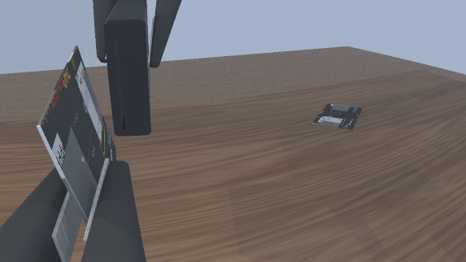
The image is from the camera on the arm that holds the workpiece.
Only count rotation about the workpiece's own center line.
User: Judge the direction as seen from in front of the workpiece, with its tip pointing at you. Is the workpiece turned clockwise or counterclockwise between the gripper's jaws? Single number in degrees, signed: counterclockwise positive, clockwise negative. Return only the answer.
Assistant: -15.7
